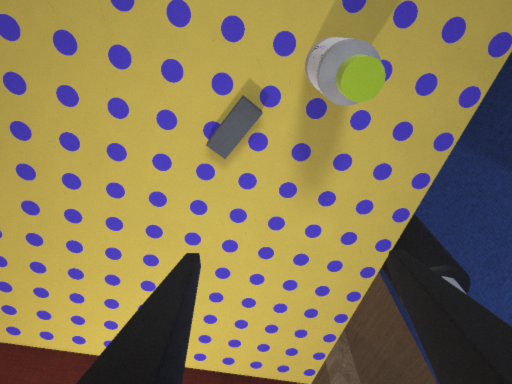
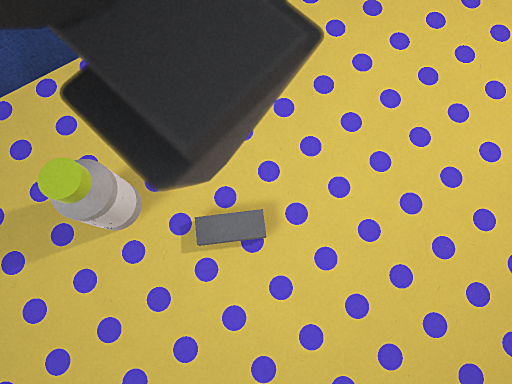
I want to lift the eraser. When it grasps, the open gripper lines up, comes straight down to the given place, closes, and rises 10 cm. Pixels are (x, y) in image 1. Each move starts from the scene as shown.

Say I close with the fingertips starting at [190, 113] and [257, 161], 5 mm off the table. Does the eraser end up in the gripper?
Yes.

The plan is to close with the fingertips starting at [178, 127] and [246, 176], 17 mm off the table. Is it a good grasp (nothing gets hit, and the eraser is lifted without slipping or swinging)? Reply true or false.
false

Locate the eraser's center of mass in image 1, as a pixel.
[233, 128]
